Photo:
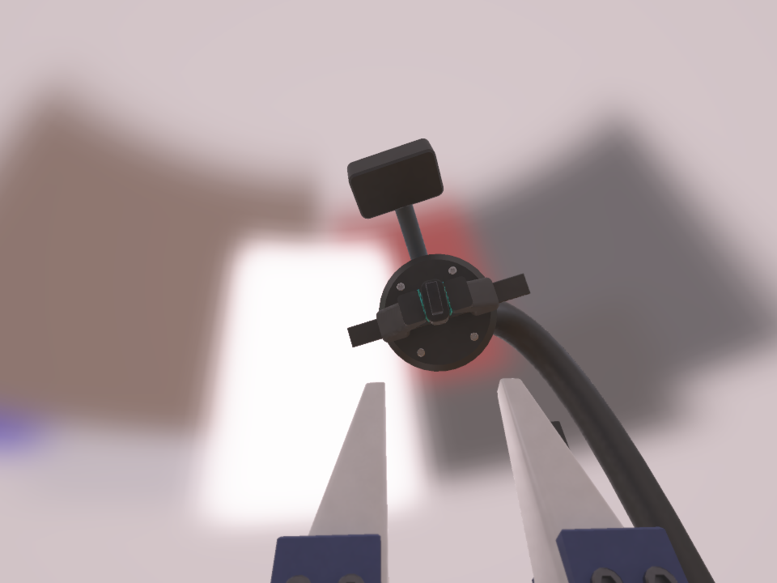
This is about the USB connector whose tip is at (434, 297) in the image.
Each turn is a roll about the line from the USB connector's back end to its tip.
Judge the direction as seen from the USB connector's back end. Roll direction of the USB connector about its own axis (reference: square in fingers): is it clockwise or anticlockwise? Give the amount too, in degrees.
anticlockwise, 5°
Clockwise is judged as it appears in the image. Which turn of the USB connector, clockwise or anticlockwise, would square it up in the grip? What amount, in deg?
anticlockwise, 5°
